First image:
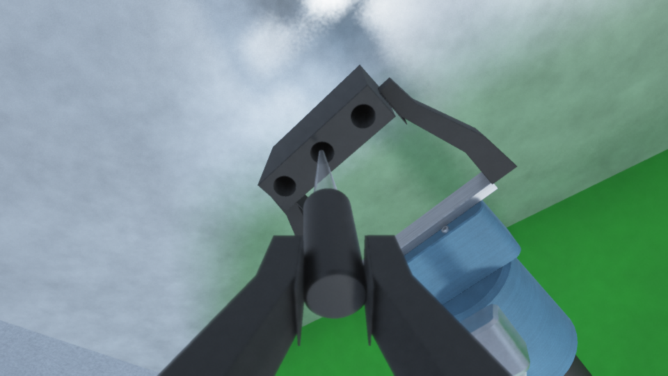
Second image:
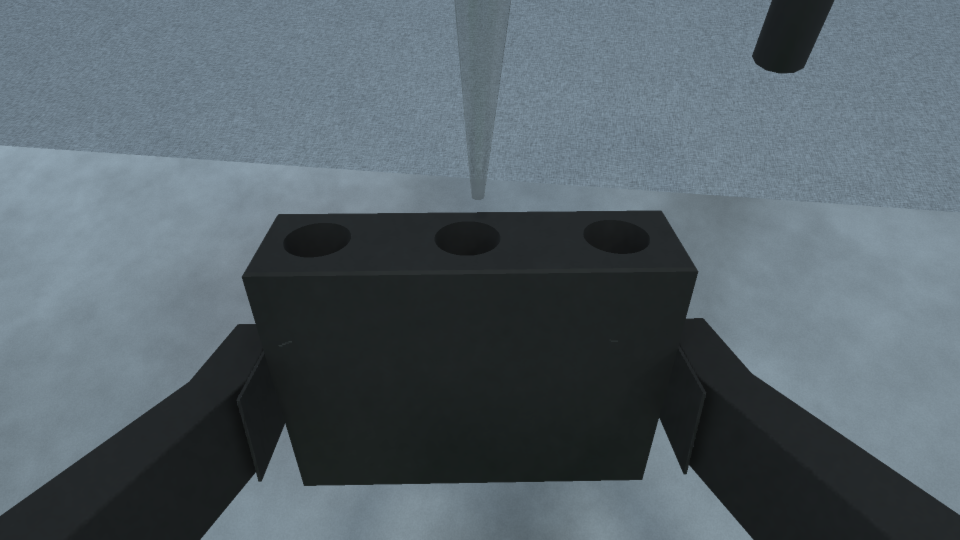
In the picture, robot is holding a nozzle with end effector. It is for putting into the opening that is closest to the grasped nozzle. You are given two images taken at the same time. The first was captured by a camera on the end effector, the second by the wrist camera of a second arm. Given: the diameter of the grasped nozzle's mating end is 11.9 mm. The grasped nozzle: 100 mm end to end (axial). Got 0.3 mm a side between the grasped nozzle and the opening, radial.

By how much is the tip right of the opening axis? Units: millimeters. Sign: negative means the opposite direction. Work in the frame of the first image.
-0.5
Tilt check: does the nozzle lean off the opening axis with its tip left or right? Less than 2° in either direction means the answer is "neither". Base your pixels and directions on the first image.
left
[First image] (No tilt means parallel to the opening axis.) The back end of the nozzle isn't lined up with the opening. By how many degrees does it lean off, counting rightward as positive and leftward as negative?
+4°
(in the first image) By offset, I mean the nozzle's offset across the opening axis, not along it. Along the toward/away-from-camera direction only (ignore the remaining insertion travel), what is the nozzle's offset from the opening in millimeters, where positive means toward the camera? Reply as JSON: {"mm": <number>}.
{"mm": 3.1}
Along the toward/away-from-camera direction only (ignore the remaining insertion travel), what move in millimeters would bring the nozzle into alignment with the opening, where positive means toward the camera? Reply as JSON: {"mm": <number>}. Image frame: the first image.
{"mm": -3.1}
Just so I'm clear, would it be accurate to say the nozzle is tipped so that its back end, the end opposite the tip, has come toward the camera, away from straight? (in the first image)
No
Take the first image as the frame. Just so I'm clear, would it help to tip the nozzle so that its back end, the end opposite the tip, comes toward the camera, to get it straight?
Yes
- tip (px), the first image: (321, 152)
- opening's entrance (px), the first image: (322, 152)
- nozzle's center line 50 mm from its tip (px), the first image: (326, 203)
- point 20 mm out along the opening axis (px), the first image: (321, 168)
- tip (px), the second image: (477, 196)
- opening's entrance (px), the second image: (467, 237)
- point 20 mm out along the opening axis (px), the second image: (465, 135)
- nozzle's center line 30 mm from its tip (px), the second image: (482, 25)
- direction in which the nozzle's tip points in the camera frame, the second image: [-0.02, 0.78, 0.62]
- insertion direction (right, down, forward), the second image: [0.00, 0.82, 0.57]
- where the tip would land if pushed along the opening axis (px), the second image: (477, 231)
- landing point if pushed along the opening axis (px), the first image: (321, 147)
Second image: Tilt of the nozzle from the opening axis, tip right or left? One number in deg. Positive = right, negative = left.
-1
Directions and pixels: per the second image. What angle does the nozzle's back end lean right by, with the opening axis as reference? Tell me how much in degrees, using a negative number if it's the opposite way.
1
